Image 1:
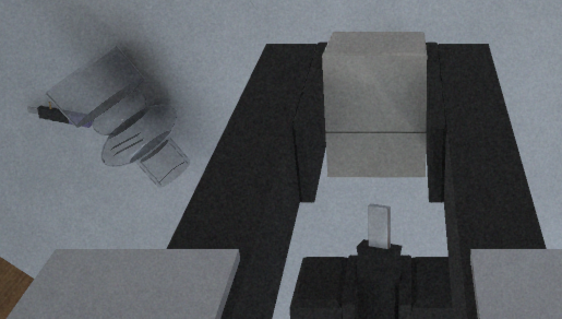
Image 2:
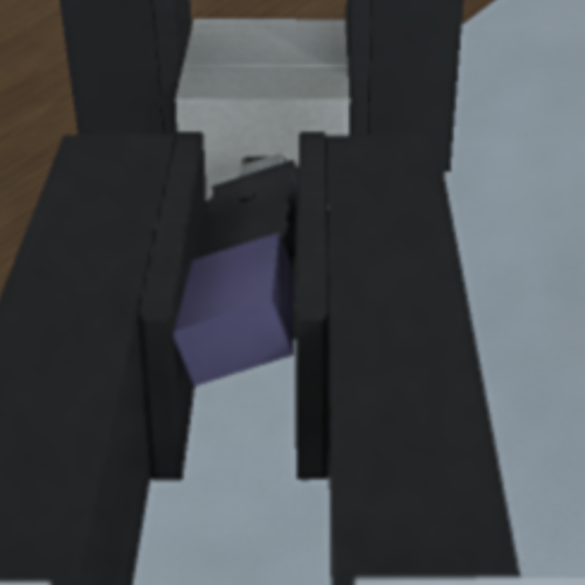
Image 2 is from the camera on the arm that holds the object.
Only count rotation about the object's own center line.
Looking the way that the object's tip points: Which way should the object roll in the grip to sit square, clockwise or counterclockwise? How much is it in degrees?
Clockwise, 19°
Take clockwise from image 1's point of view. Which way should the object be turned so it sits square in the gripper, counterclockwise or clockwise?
Counterclockwise
